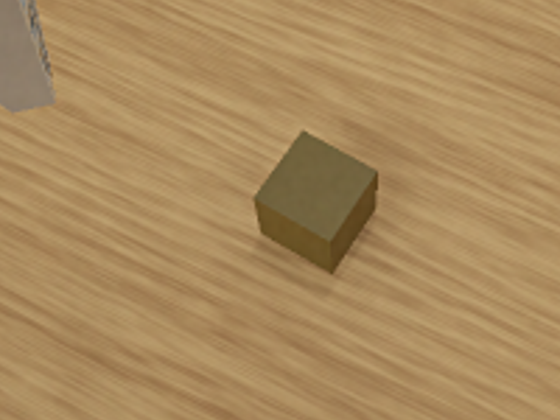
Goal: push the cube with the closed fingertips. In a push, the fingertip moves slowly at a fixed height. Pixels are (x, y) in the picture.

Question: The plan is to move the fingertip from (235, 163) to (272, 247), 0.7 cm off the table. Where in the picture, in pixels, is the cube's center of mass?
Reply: (317, 202)

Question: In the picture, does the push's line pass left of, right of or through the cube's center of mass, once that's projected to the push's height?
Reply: Left of it

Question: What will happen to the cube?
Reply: It slides, and turns counterclockwise by about 40° (seen from above).
